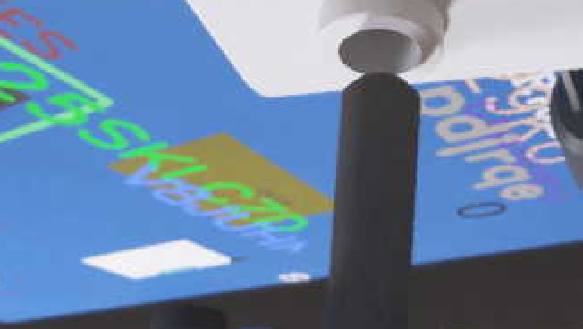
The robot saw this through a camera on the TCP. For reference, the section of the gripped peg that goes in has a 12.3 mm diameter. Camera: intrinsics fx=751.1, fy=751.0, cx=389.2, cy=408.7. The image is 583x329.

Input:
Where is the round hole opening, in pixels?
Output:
(379, 54)

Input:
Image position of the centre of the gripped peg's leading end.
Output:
(382, 86)

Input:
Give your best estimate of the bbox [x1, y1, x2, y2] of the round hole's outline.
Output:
[338, 28, 421, 76]

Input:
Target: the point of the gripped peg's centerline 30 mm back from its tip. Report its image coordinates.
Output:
(369, 276)

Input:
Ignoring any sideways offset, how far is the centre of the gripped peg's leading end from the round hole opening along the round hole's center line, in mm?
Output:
4.3 mm

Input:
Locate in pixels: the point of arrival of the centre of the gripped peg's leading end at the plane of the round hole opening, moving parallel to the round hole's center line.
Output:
(382, 60)

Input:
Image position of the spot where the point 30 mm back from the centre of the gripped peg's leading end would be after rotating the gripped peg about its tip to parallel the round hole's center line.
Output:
(377, 276)

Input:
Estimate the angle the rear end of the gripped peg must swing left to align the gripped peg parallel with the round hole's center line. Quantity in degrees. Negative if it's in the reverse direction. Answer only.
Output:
-2

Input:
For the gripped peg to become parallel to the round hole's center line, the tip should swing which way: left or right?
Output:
left

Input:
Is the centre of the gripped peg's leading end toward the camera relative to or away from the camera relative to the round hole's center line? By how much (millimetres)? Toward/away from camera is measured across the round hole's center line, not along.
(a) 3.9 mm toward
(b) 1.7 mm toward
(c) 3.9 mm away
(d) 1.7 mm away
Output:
d

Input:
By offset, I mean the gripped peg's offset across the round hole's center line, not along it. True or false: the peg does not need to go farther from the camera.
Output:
True
